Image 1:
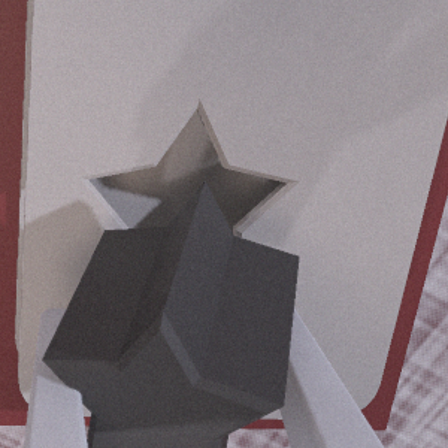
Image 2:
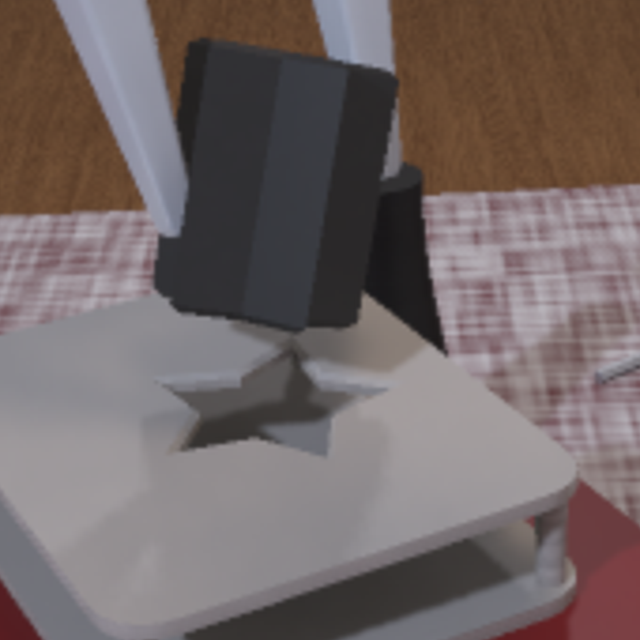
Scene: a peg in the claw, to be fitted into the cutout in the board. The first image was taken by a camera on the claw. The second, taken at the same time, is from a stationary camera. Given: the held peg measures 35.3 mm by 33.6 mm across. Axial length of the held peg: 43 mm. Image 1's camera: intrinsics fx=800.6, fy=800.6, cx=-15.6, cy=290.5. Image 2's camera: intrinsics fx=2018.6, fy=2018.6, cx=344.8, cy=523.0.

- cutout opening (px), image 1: (185, 213)
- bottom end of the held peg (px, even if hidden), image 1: (196, 265)
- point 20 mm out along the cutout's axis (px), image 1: (210, 249)
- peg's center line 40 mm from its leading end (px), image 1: (156, 403)
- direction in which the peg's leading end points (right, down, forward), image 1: [0.35, -0.55, 0.76]
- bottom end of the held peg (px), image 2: (248, 315)
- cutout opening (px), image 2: (269, 399)
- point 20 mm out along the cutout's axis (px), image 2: (260, 291)
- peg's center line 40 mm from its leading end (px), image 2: (287, 70)
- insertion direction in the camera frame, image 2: [0.05, 0.84, 0.53]
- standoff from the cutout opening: 13 mm
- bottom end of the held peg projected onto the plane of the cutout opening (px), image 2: (254, 385)
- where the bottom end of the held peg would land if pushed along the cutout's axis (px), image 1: (181, 241)
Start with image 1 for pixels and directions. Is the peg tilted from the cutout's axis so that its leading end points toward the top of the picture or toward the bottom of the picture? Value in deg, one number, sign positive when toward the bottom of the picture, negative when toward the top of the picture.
-11
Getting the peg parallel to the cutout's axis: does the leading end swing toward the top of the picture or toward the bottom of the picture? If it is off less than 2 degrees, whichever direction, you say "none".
down
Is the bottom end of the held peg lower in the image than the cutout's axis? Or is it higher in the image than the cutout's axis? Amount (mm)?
lower, 6 mm
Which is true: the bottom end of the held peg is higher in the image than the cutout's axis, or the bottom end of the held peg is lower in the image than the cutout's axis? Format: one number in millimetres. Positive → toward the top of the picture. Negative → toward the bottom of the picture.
-6
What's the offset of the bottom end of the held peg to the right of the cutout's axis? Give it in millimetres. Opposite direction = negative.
0
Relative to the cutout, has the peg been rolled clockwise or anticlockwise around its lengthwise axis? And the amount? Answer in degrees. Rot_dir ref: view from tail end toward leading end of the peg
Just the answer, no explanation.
anticlockwise, 2 degrees
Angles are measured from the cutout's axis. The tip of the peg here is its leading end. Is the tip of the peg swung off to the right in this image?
Yes.
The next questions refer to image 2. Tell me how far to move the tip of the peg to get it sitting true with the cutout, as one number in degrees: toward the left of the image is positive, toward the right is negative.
-14°
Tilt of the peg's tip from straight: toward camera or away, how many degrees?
Toward, 19°
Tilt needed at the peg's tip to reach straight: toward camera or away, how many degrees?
Away, 19°
